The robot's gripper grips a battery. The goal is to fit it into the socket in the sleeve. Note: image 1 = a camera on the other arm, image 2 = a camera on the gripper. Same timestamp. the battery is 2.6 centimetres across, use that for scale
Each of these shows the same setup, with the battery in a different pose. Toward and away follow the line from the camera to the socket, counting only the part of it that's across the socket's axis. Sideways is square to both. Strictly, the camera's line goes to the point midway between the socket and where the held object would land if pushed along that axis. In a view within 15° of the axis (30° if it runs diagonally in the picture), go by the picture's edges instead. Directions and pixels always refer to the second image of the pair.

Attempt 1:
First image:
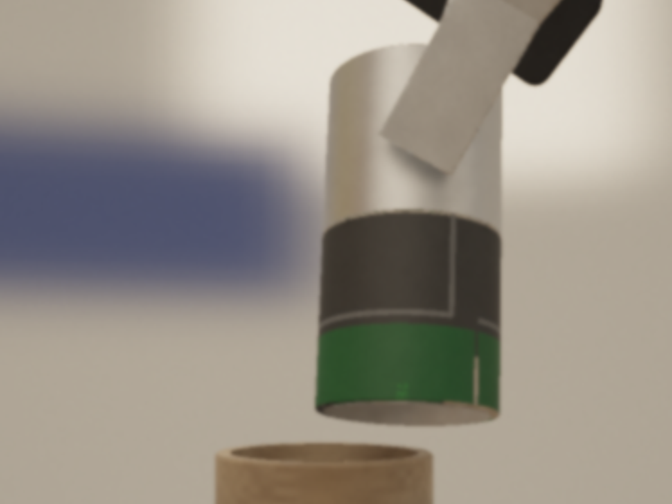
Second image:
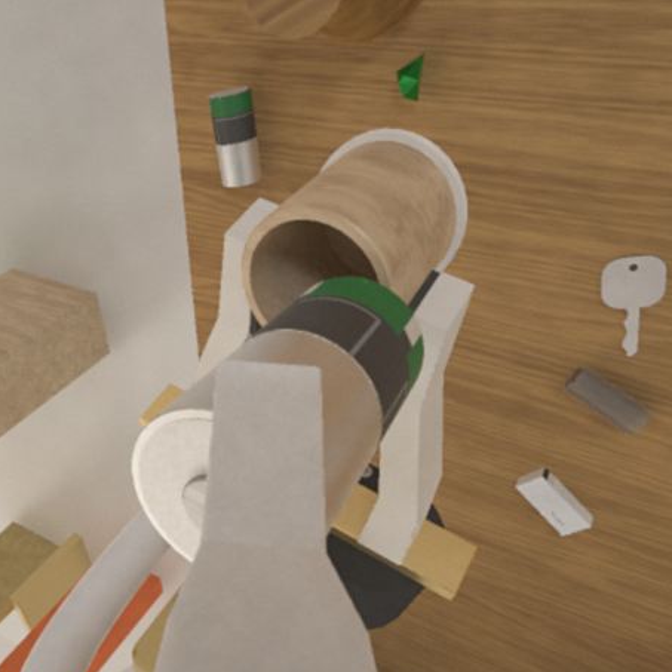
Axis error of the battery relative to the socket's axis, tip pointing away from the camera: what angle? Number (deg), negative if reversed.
12
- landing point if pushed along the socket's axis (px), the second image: [363, 332]

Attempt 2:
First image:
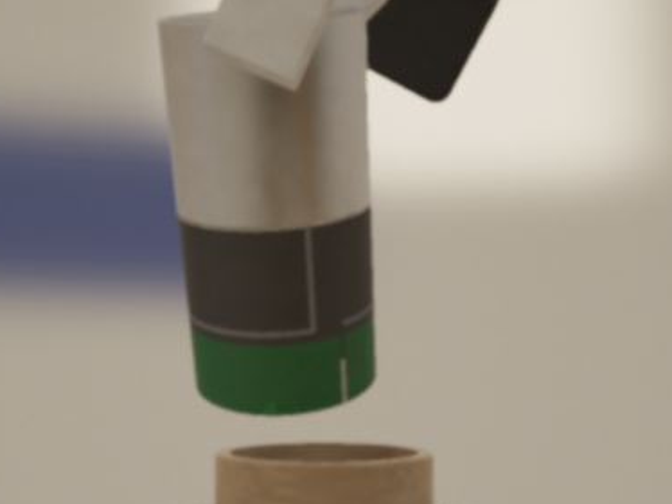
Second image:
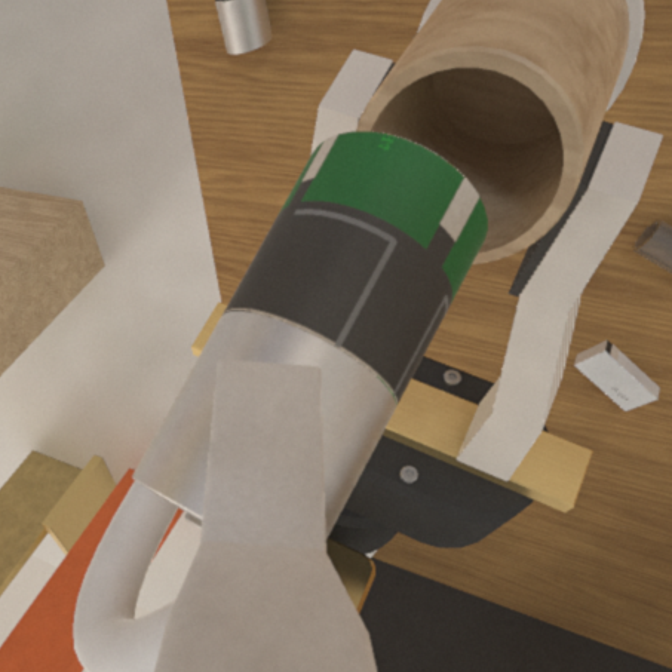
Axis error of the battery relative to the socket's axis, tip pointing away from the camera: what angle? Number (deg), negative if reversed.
-22
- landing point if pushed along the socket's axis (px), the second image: [419, 160]

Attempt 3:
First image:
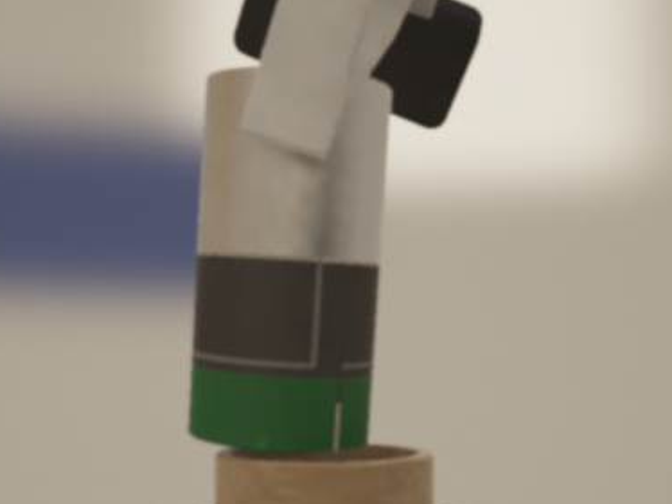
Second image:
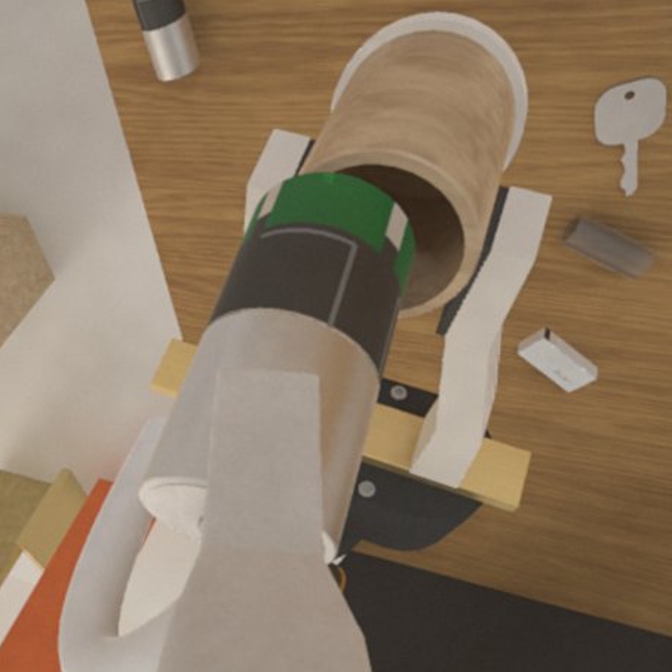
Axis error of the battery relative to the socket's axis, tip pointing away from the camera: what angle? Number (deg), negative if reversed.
-4
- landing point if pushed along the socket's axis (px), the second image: [334, 235]

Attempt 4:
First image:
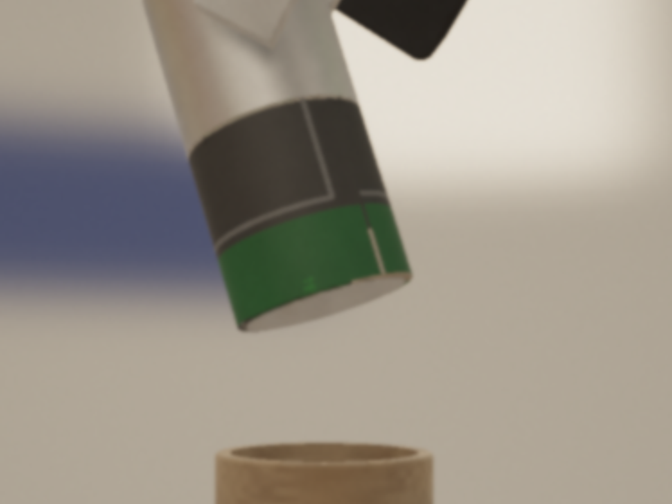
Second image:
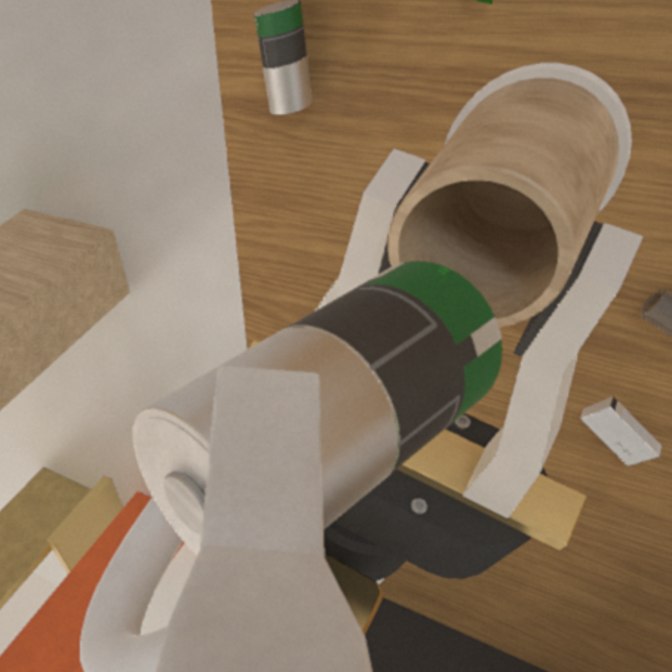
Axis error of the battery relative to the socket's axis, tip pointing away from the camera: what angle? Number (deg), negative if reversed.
4
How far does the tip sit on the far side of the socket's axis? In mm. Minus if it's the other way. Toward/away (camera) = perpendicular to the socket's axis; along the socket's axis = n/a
2.2
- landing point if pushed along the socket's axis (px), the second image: [469, 267]
